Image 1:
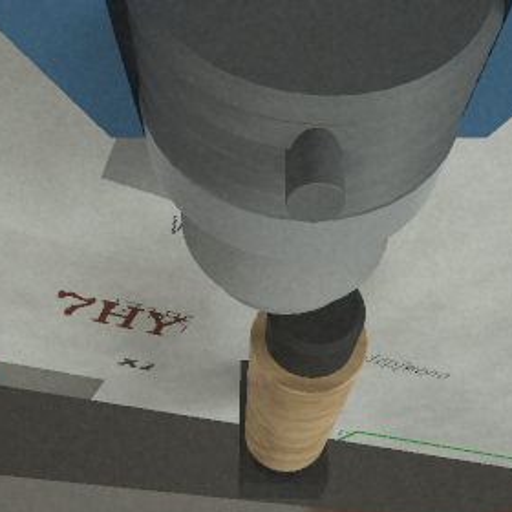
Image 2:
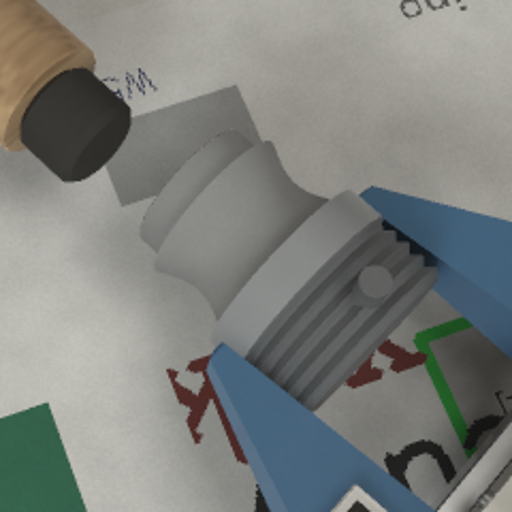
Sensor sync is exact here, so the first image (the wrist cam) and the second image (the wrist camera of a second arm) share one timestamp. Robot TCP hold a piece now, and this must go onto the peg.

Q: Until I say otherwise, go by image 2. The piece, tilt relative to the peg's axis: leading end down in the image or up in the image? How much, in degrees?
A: 0°

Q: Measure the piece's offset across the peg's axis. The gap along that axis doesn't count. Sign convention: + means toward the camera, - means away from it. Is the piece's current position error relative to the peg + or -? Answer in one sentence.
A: The error is -.

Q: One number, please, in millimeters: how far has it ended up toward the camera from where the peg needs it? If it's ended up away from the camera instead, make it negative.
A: -7.3 mm
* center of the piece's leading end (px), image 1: [283, 241]
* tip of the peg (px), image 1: [318, 306]
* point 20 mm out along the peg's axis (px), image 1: [329, 260]
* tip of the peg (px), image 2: [101, 149]
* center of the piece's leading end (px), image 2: [188, 185]
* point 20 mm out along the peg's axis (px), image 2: [159, 202]
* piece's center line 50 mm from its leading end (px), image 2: [339, 320]
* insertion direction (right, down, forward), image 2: [-0.70, -0.68, 0.21]
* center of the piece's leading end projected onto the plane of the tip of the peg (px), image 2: [129, 131]
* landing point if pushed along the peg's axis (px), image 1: [277, 291]

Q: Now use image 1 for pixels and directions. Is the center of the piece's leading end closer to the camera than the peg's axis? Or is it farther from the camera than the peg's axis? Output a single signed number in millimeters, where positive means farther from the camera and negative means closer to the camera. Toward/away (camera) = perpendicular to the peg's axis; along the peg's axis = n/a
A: 2.0

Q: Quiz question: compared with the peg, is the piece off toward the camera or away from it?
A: Away from it
